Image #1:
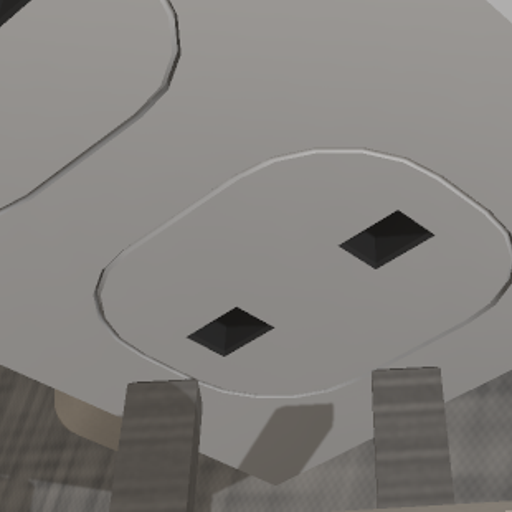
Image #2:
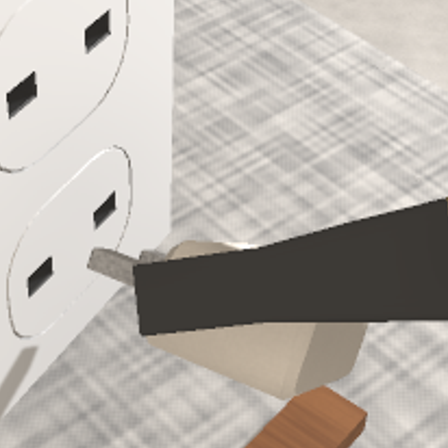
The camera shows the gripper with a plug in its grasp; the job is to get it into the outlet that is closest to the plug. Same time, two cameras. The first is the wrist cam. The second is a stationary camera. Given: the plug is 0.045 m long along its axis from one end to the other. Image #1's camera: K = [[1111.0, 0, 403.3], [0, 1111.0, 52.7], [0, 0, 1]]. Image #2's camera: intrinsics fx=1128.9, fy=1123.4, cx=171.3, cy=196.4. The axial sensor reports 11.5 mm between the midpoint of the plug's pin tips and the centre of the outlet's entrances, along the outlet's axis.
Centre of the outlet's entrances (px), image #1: x=305, y=288

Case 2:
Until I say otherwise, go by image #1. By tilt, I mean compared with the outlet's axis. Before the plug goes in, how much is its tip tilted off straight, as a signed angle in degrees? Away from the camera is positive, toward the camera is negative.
+3°

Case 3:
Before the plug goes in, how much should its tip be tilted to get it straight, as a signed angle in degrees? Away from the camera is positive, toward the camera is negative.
-3°
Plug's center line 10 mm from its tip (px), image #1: x=284, y=485
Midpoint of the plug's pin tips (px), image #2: x=121, y=258
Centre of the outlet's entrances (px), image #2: x=73, y=242
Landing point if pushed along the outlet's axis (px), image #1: x=289, y=280
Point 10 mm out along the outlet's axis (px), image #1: x=304, y=377
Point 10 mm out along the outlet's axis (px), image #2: x=115, y=262

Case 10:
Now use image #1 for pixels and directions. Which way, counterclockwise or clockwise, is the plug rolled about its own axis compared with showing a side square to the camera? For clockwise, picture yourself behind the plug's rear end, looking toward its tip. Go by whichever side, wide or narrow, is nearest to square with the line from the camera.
Counterclockwise
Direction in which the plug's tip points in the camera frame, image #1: [-0.07, -0.64, 0.77]

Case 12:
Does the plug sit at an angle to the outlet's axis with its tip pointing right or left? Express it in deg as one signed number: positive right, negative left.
0
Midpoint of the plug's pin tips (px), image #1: x=286, y=383

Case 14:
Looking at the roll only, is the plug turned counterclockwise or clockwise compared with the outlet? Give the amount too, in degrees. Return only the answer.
Clockwise, 42 deg
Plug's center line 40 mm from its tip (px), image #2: x=311, y=331
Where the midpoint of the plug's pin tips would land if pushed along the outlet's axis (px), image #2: x=72, y=235

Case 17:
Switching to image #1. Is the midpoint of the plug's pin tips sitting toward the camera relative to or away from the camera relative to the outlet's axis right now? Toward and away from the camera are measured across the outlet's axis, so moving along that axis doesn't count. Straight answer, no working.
Toward

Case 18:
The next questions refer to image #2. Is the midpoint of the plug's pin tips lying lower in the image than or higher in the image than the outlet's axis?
Higher
